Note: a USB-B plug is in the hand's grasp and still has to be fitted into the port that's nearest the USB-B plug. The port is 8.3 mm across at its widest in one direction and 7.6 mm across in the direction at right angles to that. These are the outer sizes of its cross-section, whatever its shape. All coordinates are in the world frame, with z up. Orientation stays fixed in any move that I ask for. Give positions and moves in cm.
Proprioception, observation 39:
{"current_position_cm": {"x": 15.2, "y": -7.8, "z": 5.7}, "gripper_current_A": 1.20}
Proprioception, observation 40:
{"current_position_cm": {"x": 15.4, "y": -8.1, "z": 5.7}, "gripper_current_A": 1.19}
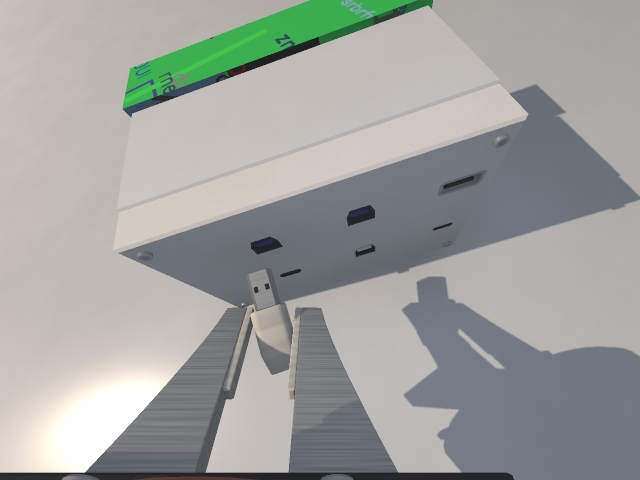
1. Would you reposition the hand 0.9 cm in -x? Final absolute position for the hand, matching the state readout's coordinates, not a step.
{"x": 14.5, "y": -8.1, "z": 5.7}

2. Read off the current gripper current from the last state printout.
1.19 A
